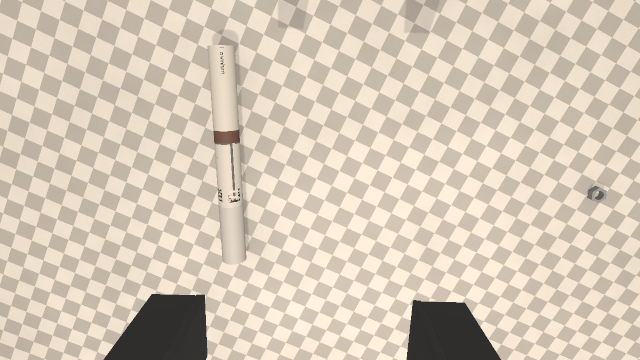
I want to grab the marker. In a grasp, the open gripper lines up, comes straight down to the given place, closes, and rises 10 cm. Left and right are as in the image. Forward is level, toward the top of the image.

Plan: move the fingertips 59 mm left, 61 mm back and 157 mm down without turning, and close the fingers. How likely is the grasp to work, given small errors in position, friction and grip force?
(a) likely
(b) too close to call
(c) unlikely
a
